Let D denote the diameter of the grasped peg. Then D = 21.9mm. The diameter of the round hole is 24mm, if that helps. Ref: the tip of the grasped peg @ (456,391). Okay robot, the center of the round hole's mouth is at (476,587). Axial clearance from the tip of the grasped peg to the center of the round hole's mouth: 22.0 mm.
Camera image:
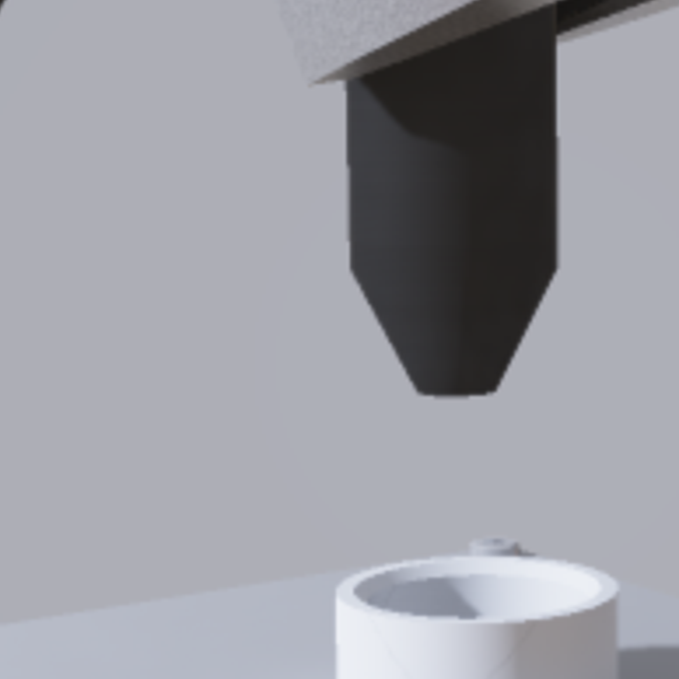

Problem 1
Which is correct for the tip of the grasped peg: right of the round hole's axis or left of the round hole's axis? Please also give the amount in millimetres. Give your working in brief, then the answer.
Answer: Tip at (456,391), round hole at (476,587)
Gap along the axis ≈ 22.0 mm
Pushed straight in, it lands at (460,595)
Its miss has a component of 16.7 px left
Scale that way ≈ 9.3 px/mm
Offset = 16.7 / 9.3 = 1.8 mm
So: Left, 1.8 mm

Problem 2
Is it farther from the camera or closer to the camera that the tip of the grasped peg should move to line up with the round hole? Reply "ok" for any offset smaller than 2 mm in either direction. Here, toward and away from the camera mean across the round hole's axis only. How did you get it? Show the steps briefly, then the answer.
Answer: Tip at (456,391), round hole at (476,587)
Gap along the axis ≈ 22.0 mm
Pushed straight in, it lands at (460,595)
Its miss has a component of 7.2 px closer to the camera
Scale that way ≈ 2.22 px/mm
Offset = 7.2 / 2.22 = 3.2 mm
So: Farther
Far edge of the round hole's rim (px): (476,562)
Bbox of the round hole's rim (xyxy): [367, 562, 587, 615]
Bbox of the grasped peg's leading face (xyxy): [416, 386, 496, 396]
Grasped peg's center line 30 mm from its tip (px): (451,104)
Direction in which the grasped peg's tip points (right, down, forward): [0.02, 0.99, 0.12]
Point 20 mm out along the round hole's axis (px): (473,405)
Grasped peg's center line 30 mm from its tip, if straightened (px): (451,105)
